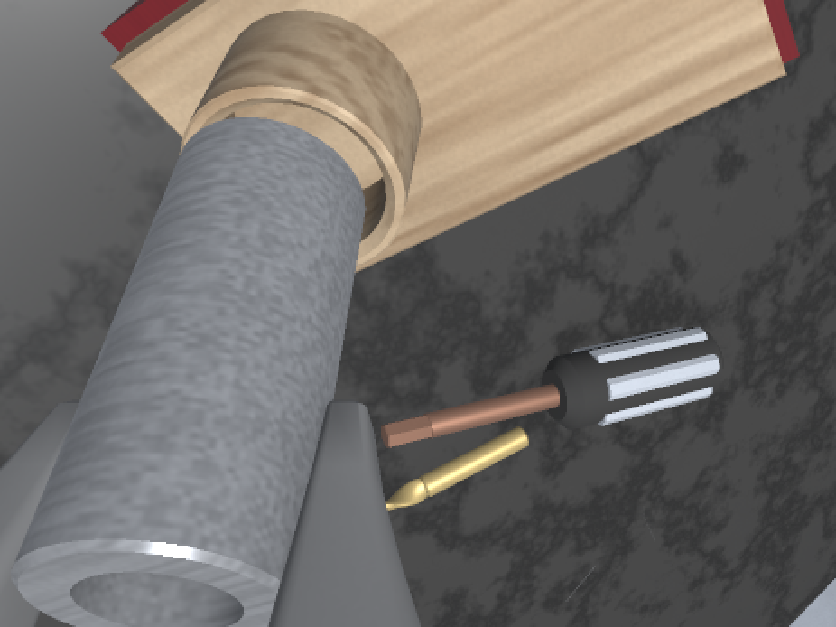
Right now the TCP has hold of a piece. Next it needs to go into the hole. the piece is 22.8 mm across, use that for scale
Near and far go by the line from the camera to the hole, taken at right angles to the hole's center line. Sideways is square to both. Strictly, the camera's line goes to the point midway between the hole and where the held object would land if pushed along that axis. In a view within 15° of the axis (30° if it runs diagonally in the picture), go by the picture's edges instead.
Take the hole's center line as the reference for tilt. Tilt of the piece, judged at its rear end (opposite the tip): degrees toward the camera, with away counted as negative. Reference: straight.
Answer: -2°
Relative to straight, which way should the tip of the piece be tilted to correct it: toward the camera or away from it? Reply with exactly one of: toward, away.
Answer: away
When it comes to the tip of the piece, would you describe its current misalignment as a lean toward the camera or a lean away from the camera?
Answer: Toward
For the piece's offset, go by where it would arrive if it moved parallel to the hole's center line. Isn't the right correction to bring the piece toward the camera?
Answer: No
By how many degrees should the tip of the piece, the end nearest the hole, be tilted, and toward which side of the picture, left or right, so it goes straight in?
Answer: 3° to the right
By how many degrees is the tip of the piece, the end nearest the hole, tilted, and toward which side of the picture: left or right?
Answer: 3° to the left
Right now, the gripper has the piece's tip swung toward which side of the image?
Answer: Left
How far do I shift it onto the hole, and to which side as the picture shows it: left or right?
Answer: 2.2 mm to the right
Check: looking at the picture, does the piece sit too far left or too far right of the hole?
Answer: Too far left
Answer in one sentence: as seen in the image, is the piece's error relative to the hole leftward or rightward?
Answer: Its error is leftward.
